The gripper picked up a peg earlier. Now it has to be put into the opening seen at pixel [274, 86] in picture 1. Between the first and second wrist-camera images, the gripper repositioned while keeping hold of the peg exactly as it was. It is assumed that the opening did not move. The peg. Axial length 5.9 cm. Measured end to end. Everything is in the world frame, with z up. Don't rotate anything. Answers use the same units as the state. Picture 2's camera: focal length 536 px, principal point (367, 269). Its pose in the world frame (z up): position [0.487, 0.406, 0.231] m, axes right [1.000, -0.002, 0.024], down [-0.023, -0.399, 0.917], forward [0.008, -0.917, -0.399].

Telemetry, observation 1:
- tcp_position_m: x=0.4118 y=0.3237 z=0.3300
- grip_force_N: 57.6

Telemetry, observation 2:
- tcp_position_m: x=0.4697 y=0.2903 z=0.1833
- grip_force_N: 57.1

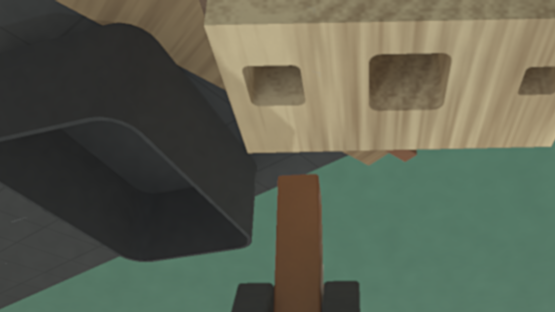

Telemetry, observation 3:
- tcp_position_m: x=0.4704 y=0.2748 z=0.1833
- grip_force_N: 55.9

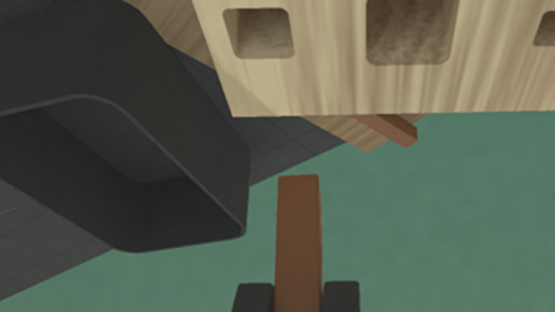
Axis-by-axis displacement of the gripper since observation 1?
x=0.0586 y=-0.0489 z=-0.1467
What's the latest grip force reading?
55.9 N
